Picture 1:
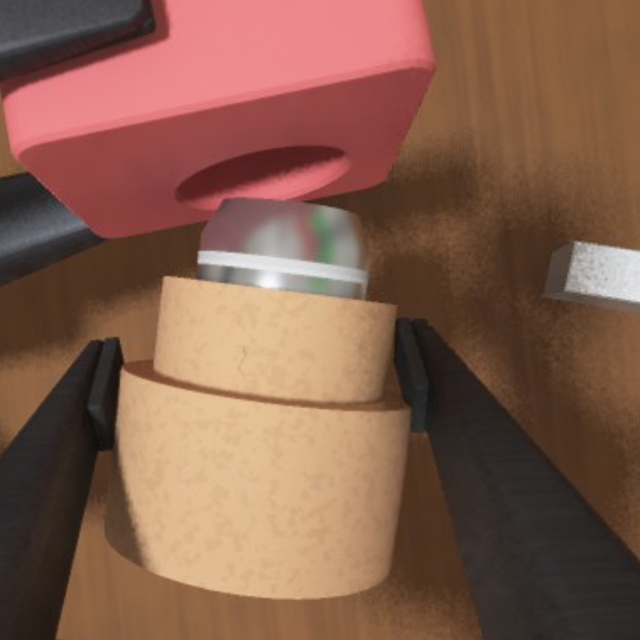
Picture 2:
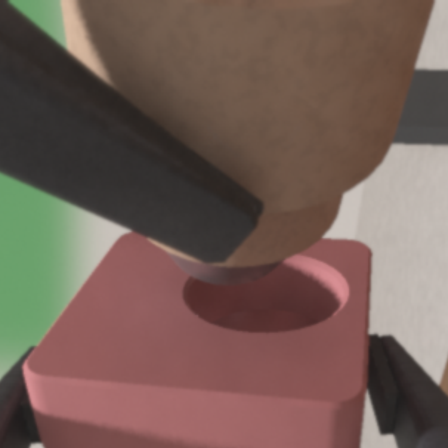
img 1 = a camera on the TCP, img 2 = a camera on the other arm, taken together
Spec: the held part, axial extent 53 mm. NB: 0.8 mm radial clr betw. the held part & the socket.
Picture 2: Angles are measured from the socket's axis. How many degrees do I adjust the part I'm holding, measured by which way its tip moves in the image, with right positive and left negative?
5.3°
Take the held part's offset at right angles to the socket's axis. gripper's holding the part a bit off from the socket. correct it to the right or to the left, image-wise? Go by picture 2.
to the right
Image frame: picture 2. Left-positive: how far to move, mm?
-6.7 mm
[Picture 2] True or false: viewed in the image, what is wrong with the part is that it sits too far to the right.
False
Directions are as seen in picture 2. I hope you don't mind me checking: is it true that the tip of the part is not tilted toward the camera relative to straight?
Yes
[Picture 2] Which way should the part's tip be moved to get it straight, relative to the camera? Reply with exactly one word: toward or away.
toward
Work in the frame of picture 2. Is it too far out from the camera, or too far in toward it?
Too far out from the camera, 4.3 mm.
